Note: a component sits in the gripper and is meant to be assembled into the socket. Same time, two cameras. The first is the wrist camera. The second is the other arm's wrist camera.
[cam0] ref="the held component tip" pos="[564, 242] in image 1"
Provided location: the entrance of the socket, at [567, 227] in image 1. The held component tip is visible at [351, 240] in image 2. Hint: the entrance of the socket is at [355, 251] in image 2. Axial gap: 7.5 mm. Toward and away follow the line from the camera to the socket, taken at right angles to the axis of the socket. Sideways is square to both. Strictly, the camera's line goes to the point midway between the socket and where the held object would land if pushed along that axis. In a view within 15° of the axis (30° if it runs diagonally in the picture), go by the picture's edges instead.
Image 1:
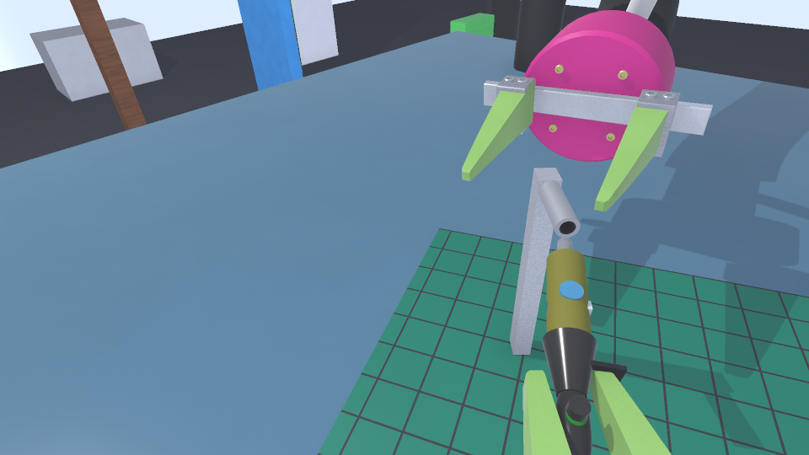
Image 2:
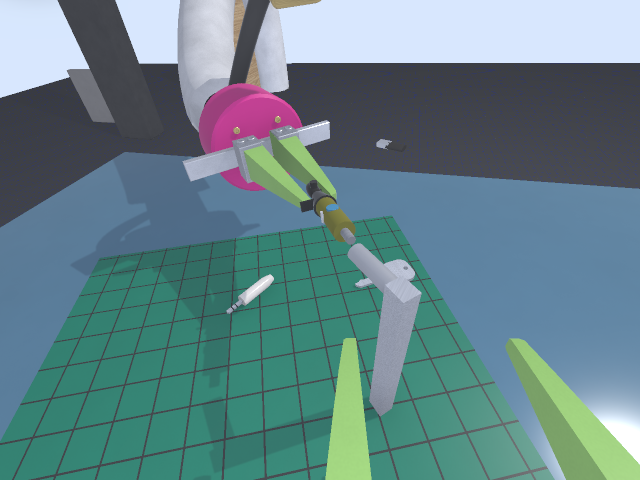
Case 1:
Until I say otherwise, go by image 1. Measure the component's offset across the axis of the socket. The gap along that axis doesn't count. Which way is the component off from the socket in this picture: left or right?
left
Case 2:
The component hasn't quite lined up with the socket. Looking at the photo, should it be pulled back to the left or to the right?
It should be pulled back to the right.
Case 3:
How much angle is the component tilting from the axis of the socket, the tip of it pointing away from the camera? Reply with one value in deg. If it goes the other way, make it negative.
-1
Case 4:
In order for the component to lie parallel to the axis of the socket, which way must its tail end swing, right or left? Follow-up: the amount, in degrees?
right, 14 degrees
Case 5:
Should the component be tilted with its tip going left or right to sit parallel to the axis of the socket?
left
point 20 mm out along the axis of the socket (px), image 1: [585, 265]
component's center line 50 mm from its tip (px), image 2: [319, 199]
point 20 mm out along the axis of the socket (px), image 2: [332, 228]
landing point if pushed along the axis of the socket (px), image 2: [360, 249]
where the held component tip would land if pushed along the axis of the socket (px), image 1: [558, 229]
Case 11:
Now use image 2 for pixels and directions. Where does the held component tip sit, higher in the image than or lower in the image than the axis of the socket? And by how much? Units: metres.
higher, 0.002 m
